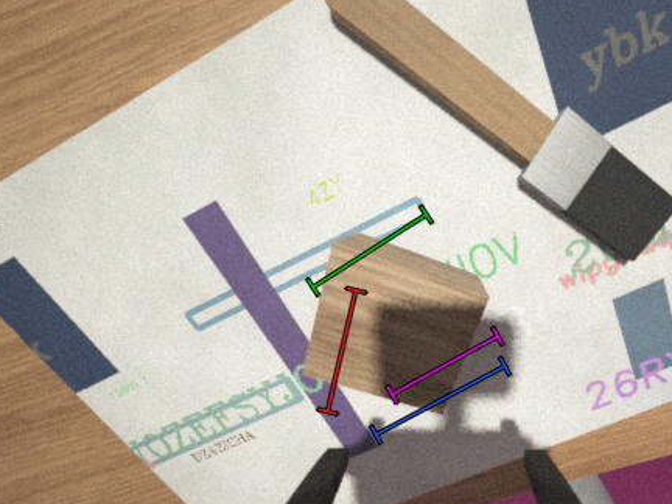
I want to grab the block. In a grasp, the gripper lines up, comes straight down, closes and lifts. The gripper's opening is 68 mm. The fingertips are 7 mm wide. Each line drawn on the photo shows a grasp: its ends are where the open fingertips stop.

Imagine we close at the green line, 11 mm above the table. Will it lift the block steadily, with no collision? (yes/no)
no
